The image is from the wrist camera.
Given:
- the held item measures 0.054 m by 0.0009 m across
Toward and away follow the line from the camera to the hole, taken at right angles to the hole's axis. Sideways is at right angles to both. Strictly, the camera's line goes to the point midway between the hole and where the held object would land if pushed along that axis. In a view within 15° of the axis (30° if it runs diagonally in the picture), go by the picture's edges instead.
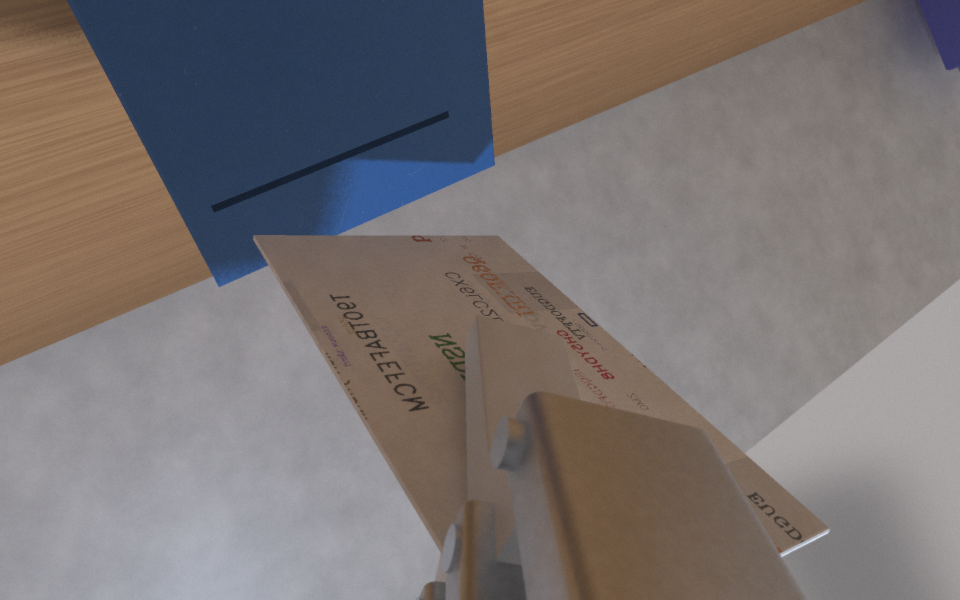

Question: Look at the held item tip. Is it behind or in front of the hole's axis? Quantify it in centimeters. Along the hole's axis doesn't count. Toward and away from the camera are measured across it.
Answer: 0.66 cm behind
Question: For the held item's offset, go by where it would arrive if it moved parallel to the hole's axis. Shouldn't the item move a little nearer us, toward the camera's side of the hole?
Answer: Yes
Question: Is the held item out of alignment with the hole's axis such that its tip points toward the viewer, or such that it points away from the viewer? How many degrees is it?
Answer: 5° away
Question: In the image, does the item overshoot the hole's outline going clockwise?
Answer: Yes.
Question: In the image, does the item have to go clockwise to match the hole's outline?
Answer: No.
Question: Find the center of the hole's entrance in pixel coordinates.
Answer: (337, 158)
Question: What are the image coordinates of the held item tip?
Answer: (389, 236)
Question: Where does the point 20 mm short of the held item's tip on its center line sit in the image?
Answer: (435, 289)
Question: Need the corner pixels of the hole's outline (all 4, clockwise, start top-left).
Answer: (213, 204), (445, 111), (446, 118), (217, 211)
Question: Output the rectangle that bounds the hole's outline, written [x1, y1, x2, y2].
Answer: [213, 111, 446, 211]
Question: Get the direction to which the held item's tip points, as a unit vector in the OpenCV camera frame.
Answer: [-0.51, -0.53, 0.67]
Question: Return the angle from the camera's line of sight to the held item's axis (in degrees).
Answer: 39
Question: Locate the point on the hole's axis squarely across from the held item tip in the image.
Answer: (381, 210)
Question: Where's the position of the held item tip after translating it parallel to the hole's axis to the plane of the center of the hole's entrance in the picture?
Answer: (346, 184)
